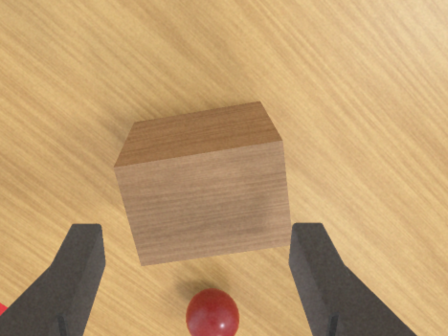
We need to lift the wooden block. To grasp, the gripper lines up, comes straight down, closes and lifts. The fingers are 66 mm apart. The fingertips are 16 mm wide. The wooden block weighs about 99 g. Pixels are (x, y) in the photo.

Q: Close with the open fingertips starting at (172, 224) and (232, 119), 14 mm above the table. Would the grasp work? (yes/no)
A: no
